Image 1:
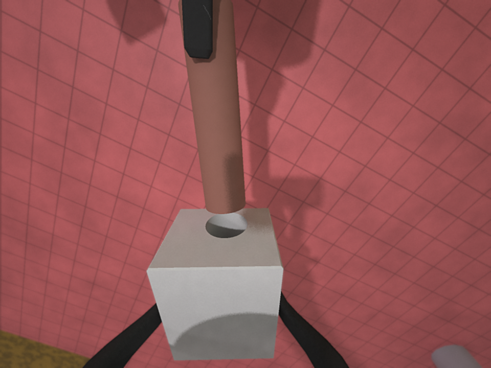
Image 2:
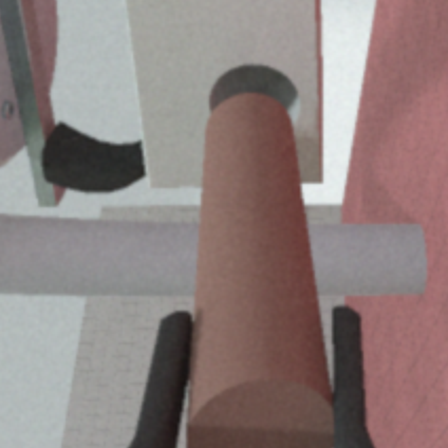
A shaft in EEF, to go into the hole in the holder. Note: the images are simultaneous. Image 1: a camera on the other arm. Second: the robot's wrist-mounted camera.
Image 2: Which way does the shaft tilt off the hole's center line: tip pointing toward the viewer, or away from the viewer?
Away
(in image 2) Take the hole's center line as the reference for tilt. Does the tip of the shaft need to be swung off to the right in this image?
Yes.
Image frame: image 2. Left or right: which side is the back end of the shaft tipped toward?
Right
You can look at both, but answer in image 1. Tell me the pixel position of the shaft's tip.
(225, 204)
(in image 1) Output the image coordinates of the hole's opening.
(226, 224)
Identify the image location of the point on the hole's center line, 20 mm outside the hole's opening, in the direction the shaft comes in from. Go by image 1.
(224, 187)
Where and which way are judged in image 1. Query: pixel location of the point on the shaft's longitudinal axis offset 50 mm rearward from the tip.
(213, 84)
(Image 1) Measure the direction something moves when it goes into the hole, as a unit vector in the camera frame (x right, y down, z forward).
[0.01, 0.91, 0.41]
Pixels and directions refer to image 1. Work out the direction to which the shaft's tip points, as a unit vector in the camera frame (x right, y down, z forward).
[0.06, 0.95, 0.31]
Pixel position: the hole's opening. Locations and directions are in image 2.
(254, 104)
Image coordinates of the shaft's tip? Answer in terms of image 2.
(249, 132)
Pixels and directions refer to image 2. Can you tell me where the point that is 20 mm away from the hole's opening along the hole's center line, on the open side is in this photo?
(246, 156)
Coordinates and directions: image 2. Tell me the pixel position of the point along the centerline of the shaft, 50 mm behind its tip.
(256, 300)
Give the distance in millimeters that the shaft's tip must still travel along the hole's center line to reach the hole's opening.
11.0 mm
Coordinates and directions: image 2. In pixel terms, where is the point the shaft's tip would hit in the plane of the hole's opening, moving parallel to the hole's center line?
(253, 104)
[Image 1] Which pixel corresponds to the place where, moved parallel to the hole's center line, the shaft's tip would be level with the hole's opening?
(226, 224)
